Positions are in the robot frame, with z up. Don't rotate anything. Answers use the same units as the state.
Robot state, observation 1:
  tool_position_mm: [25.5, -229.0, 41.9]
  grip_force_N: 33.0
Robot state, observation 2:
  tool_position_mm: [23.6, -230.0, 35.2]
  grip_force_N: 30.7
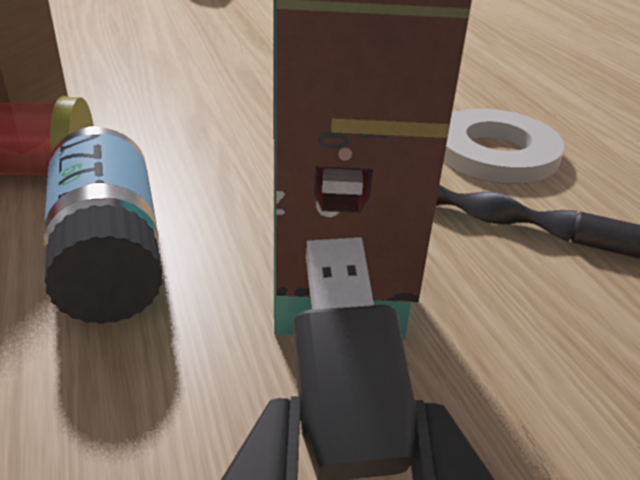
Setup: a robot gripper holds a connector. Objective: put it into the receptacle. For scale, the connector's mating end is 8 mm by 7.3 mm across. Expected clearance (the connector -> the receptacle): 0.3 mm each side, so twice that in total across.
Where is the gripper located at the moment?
[23.6, -230.0, 35.2]
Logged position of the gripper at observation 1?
[25.5, -229.0, 41.9]
